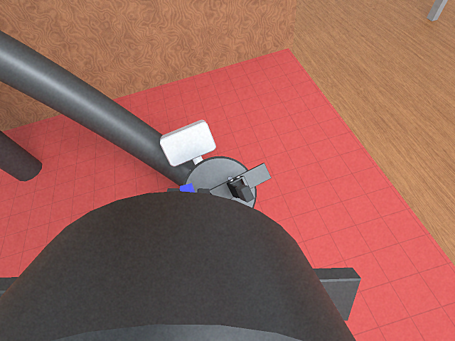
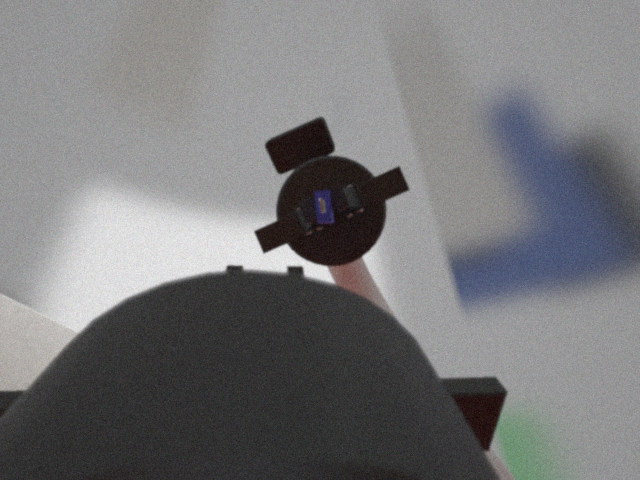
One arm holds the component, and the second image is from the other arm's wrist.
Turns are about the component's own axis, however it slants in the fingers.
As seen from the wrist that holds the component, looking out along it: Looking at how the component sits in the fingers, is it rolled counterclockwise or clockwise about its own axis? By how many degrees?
17 degrees counterclockwise

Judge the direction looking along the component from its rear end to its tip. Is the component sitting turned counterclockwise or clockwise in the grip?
Counterclockwise

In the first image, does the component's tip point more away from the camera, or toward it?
Away

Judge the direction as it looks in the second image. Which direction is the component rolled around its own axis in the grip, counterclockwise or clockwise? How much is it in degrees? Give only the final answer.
17 degrees clockwise

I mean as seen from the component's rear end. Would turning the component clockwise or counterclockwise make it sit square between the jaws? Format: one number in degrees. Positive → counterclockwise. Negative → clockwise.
-17
